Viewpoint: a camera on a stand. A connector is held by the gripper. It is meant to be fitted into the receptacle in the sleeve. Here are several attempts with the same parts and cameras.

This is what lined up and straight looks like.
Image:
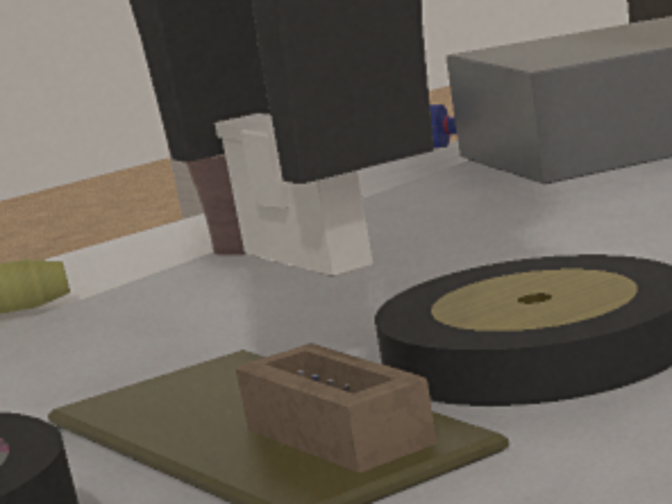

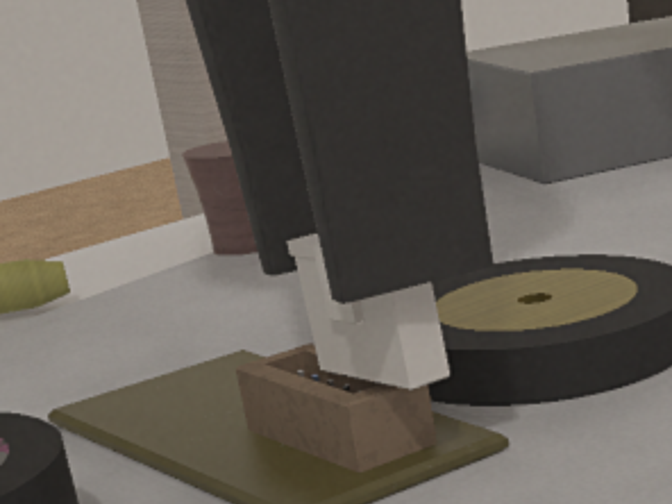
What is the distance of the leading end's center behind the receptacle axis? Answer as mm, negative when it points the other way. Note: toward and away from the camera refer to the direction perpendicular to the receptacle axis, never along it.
-11
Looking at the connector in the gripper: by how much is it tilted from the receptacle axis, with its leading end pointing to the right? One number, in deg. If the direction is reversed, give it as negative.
2.2
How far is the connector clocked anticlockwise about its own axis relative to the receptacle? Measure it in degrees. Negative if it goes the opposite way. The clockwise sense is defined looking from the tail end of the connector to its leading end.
-0.7
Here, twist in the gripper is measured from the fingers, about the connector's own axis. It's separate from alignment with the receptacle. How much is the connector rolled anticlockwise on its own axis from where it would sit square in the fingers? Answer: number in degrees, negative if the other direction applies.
11.9
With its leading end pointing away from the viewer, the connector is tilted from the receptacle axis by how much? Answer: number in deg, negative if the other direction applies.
-3.6

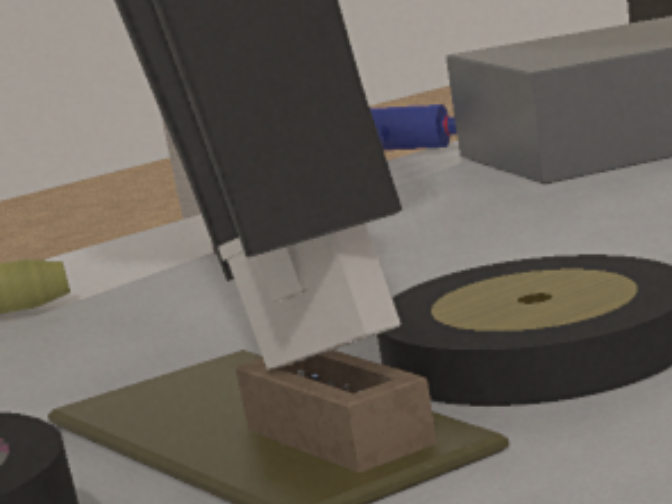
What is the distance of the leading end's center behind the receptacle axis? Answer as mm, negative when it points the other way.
-3
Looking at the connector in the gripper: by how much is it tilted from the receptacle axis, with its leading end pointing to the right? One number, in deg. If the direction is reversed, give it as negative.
9.2
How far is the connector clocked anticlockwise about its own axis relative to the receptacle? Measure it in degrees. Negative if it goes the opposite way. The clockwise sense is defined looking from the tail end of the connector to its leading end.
10.7
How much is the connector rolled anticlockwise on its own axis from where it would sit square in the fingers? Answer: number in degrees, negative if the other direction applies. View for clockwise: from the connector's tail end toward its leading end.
29.9
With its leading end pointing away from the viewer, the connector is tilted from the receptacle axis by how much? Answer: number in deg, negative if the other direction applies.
-18.0

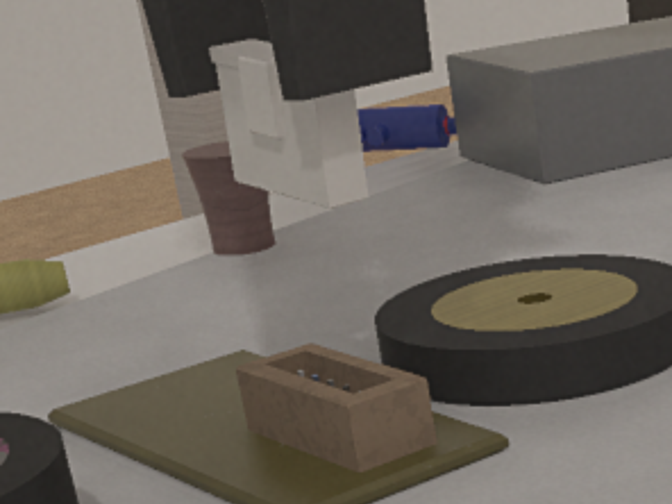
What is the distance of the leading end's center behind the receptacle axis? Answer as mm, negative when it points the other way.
4
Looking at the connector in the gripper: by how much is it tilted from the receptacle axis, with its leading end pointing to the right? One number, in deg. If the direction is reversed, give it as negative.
-2.0
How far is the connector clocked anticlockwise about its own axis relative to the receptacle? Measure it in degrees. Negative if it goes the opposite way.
1.9
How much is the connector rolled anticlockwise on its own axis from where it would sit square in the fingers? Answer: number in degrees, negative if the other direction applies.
0.0
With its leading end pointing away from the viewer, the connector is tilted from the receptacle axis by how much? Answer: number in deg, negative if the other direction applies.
3.3

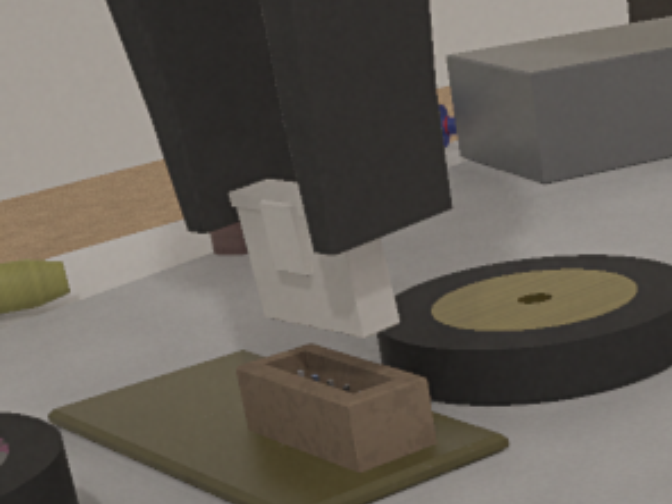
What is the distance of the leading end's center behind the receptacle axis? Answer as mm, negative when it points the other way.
1
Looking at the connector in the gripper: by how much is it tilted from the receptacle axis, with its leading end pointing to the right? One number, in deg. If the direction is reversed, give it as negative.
3.1
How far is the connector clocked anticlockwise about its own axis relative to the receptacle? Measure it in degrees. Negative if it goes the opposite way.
4.9
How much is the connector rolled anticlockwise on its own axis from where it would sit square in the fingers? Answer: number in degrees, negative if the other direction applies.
0.0
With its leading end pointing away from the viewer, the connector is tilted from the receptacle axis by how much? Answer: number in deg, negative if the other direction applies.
1.7

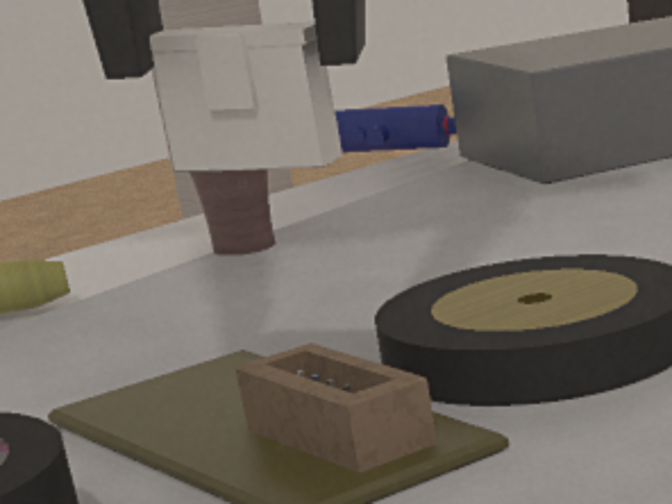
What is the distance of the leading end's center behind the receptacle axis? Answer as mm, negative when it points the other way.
12
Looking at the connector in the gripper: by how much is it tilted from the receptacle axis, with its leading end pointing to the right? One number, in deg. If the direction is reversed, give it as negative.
0.0
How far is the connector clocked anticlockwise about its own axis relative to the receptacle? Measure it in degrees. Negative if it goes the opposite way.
32.0
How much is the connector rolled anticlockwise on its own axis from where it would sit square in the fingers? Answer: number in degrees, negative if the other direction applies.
-20.3
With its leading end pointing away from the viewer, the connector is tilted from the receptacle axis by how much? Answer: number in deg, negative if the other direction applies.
0.0
